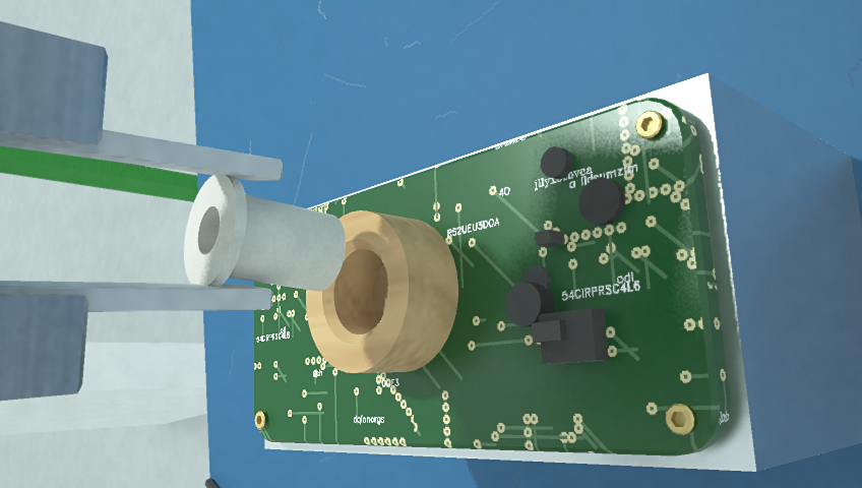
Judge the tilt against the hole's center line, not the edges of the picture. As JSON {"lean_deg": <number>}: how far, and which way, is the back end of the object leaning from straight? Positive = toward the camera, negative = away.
{"lean_deg": -4.8}
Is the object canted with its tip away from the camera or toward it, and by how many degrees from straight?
Tip toward the camera, 4.8°
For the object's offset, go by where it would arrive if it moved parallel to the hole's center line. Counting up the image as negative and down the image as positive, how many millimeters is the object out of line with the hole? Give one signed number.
-7 mm
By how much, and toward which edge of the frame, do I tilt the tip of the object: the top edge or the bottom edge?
3.9° toward the top edge
